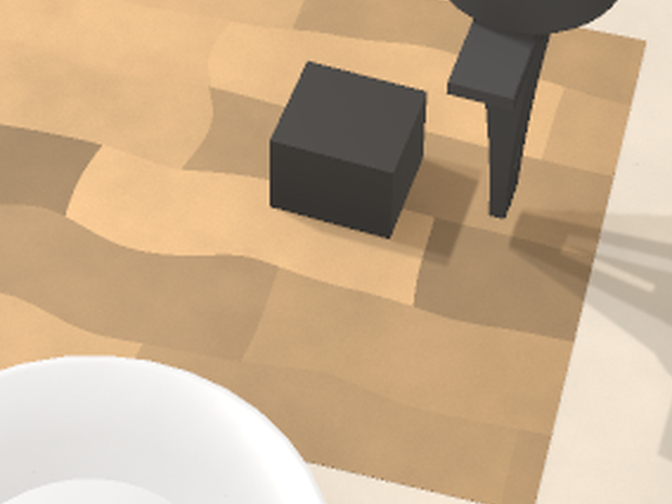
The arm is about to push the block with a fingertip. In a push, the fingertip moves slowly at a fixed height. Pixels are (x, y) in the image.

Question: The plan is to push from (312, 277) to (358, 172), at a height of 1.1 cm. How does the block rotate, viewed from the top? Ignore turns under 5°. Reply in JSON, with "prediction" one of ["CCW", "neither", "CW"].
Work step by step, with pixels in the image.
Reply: In the image, it goes mostly up.
The center of mass is at (348, 149). Projected to the push's height, it's at (348, 162).
The push's line passes right of the center of mass.
Pushing up, right of the center of mass, turns it counterclockwise.
Answer: {"prediction": "CCW"}
